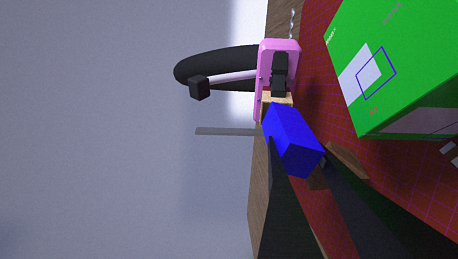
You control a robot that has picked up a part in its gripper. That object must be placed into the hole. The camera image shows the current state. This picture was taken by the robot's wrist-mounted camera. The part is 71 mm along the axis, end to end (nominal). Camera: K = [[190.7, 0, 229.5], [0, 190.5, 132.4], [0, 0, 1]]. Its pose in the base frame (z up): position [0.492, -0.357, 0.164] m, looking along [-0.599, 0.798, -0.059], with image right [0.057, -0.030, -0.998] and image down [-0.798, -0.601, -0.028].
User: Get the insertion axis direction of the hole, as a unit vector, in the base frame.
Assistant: [0.00, 0.98, -0.19]

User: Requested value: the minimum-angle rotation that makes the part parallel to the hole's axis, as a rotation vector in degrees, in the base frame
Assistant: [-8, -1, -5]

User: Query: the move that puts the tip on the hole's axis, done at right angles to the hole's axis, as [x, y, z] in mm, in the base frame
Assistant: [-12.8, 0.1, 0.3]

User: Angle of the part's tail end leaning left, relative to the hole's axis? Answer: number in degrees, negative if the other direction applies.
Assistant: -9

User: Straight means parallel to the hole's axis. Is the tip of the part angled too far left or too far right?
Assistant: Too far left

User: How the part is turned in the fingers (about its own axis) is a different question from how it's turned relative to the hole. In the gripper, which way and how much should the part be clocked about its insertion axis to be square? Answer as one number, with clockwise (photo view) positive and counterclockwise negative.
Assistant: -17°

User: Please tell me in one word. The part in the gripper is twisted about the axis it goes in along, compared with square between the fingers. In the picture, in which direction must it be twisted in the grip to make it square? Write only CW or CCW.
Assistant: CCW

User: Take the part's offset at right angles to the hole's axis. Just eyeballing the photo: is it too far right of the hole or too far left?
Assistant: It's too far right.

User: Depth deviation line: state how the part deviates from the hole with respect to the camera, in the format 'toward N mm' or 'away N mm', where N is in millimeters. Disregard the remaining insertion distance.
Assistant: toward 12.3 mm

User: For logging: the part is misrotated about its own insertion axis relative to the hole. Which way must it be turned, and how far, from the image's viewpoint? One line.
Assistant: counterclockwise 17 degrees

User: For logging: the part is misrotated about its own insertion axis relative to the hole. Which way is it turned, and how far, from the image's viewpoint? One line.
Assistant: clockwise 17 degrees

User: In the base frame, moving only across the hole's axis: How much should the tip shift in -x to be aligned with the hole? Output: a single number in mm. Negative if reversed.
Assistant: 12.8
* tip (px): [278, 116]
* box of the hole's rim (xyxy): [260, 102, 291, 127]
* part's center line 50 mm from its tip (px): [291, 144]
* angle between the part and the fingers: 0 degrees
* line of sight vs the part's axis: 30 degrees
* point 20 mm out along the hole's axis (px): [275, 124]
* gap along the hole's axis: 23.2 mm
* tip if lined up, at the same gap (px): [275, 126]
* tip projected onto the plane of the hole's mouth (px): [277, 105]
